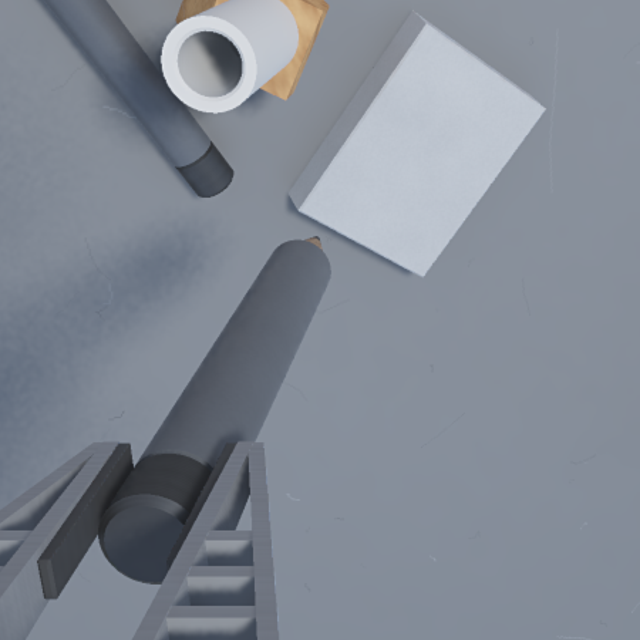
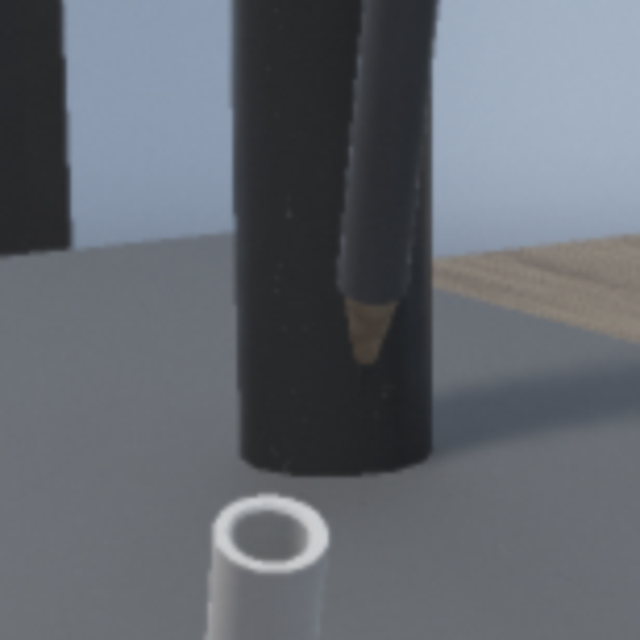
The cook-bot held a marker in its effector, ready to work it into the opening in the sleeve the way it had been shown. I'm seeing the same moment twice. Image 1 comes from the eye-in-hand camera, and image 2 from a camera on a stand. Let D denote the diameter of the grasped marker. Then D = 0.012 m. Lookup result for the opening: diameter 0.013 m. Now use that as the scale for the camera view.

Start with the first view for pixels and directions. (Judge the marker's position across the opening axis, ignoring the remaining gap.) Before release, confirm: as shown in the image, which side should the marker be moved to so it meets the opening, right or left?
Left
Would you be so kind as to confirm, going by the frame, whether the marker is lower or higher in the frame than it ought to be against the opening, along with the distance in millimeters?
Lower, 35 mm
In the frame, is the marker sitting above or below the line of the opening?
Below
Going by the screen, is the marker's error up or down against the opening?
The error is down on the screen.
